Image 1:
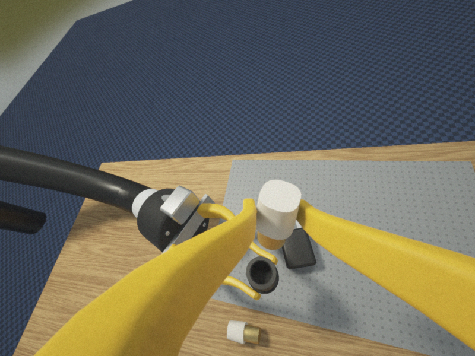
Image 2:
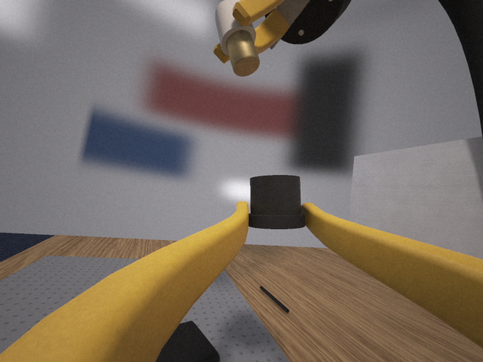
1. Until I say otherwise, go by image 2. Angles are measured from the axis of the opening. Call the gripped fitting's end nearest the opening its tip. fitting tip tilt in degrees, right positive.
16
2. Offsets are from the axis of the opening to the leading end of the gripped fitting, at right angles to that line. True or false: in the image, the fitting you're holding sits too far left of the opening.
True
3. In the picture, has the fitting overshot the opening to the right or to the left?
It has overshot to the left.
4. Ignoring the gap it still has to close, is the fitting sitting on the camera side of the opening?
No
